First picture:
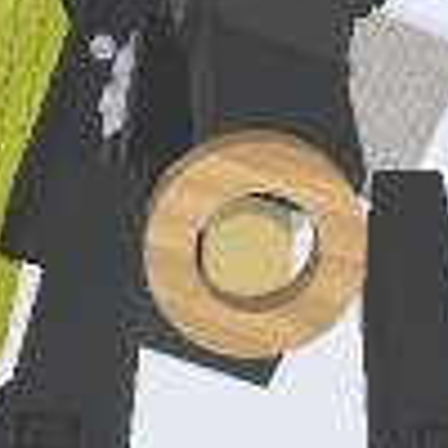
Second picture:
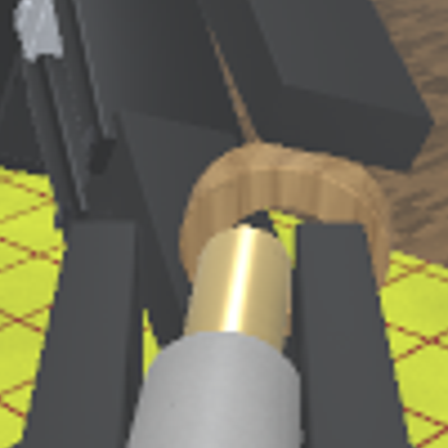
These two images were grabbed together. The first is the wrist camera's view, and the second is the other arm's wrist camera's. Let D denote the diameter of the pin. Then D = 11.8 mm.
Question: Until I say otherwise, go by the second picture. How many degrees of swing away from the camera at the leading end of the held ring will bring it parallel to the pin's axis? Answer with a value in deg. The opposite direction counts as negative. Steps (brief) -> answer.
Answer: Leading end at (283, 255)
10 mm back along its center line: (292, 210)
If it were straight, that would be at (288, 218)
The difference has a component of 8.0 px towards the camera
At about 6.56 px/mm, that's 8.0 / 6.56 = 1.2 mm
Its tail end leans asin(1.2 / 10) = 7° that way, so its leading end points away from the camera
=> -7
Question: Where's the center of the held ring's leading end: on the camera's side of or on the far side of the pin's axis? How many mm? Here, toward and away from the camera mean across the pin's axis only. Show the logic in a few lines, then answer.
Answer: The second picture: leading end at (283, 255), pin at (245, 267)
The first picture: leading end at (251, 236), pin at (248, 257)
Let g be the gap along the axis, d the offset away from the second picture's camera, and s the offset to the right in the second picture
s ≈ 4.6 mm
In the second picture it looks 2.3 mm out along the axis: 0.52 g - 0.85 d + 0.02 s = 2.3
In the first picture it looks 0.3 mm across the axis (right is positive): -0.97 d + 0.25 s = 0.3
Solving: g = 5.7 mm, d = 0.9 mm
=> Far side, 0.9 mm
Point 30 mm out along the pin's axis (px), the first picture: (244, 345)
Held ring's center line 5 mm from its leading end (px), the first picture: (256, 249)
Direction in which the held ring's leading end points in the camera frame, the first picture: [-0.10, -0.36, 0.93]
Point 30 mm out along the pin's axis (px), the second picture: (263, 159)
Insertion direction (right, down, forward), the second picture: [-0.12, 0.56, -0.82]
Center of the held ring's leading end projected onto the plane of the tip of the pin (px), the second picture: (280, 278)
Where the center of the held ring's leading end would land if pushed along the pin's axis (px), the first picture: (252, 223)
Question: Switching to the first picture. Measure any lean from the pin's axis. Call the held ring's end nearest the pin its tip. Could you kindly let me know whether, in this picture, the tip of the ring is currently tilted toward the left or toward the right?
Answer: The tip is tilted toward the left.
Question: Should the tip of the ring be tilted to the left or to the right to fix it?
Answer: The tip should be tilted to the right.
